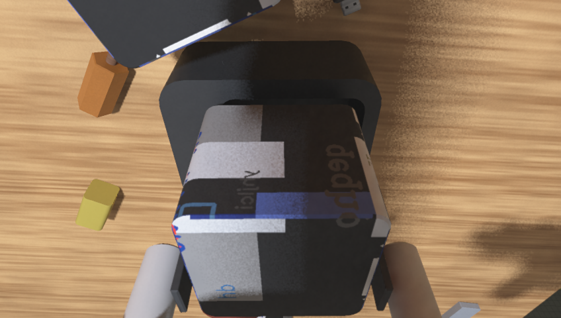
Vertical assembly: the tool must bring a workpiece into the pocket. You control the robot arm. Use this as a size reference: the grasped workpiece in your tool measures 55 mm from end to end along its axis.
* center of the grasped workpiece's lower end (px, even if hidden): (280, 161)
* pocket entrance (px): (291, 155)
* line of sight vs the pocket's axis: 40.7°
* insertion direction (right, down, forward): [0.00, -0.66, 0.75]
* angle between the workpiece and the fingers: 0.0°
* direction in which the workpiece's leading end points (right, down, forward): [0.00, -0.66, 0.75]
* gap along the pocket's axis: 8 mm
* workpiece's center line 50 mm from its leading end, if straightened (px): (281, 262)
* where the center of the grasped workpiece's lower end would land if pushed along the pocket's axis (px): (280, 150)
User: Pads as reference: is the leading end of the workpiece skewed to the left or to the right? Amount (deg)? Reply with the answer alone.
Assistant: 0.0°
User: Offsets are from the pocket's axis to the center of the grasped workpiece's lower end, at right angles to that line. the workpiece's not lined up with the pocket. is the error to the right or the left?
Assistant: to the left
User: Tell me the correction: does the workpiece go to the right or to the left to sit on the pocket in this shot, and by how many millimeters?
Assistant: To the right, 5 millimeters
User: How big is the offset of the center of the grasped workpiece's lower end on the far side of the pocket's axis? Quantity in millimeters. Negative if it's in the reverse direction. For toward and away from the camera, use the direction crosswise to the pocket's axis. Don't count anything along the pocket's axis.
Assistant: -3
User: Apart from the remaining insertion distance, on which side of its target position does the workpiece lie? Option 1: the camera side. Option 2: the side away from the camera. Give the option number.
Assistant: 1
